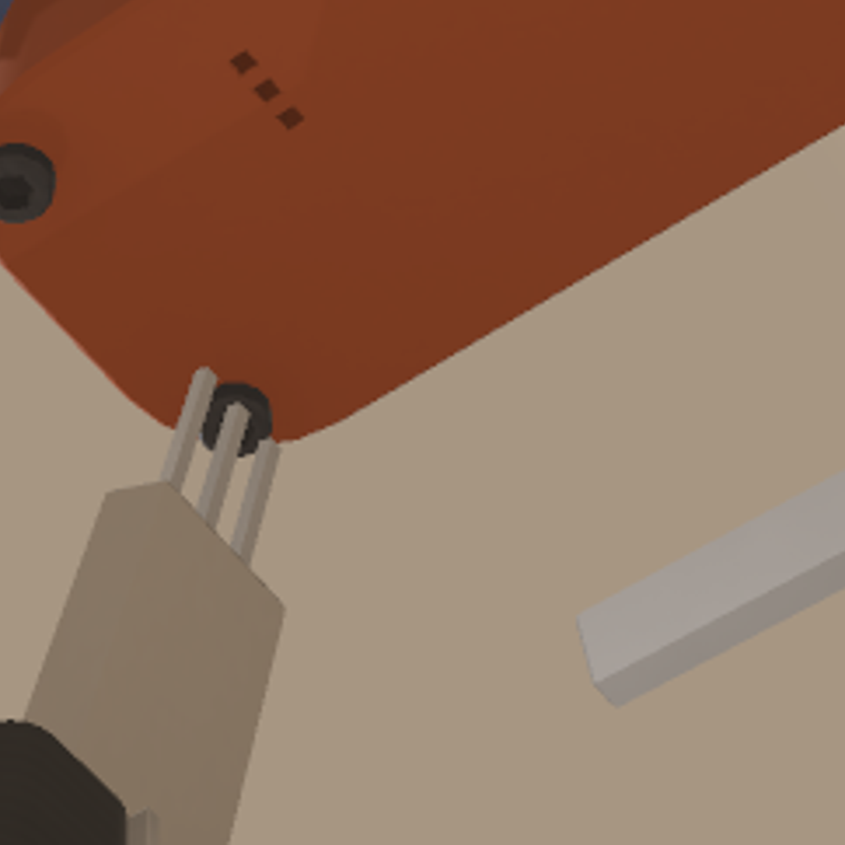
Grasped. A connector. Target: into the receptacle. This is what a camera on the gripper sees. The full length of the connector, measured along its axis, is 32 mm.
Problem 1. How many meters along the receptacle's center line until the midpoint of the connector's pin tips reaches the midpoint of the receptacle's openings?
0.0247 m
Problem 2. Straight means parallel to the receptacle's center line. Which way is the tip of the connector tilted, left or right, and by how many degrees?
Right, 18 degrees
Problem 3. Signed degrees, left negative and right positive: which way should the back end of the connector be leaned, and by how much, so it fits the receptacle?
+18°
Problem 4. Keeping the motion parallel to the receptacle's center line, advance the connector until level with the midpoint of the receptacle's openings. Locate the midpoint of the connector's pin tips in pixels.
(229, 98)
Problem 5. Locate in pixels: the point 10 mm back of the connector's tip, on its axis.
(172, 629)
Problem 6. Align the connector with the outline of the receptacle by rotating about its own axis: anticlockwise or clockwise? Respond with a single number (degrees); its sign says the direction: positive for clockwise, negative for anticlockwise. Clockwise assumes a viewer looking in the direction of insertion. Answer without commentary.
0
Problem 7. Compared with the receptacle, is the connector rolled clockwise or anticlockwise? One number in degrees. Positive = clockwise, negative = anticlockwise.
0
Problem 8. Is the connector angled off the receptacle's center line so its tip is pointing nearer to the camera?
Yes
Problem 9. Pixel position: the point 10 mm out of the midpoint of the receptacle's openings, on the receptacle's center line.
(275, 195)
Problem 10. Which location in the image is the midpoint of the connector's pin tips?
(238, 409)
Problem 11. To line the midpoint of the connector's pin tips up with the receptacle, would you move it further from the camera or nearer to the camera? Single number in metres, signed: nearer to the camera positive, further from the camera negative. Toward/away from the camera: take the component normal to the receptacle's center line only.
0.0004
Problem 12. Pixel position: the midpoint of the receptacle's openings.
(267, 91)
